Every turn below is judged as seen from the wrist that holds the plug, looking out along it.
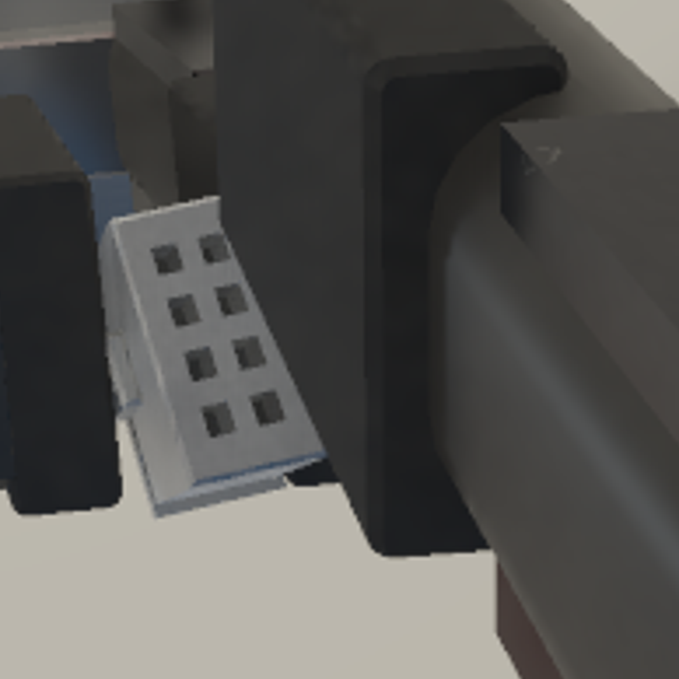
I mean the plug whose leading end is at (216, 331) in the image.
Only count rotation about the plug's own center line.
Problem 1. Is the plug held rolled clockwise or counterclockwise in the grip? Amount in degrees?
6 deg clockwise
